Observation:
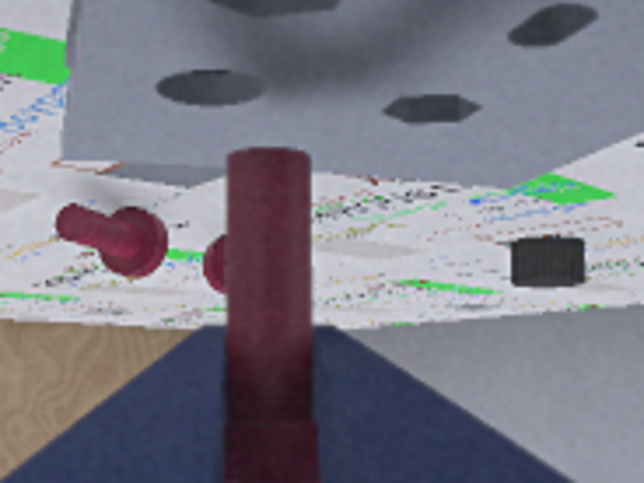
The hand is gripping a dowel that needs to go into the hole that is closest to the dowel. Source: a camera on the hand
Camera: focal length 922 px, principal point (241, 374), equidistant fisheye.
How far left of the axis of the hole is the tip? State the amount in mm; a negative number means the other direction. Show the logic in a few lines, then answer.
Tip at (268, 158), hole at (211, 89)
Gap along the axis ≈ 8.5 mm
Pushed straight in, it lands at (267, 89)
Its miss has a component of 57.0 px right
Scale that way ≈ 8.42 px/mm
Offset = 57.0 / 8.42 = 6.8 mm
So: -6.8
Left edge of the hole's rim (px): (155, 89)
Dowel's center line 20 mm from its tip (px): (269, 327)
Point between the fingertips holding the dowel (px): (267, 346)
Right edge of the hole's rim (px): (266, 89)
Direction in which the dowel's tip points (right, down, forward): [0.00, -1.00, 0.03]
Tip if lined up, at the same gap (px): (210, 157)
